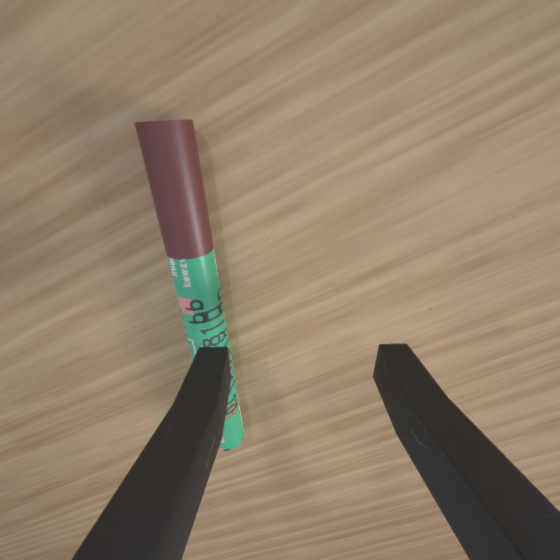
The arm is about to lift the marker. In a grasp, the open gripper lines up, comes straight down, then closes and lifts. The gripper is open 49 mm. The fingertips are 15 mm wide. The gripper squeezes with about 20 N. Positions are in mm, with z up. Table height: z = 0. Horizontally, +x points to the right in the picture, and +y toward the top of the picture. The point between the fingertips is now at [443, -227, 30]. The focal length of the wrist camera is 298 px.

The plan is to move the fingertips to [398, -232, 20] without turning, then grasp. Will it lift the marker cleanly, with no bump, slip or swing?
No.
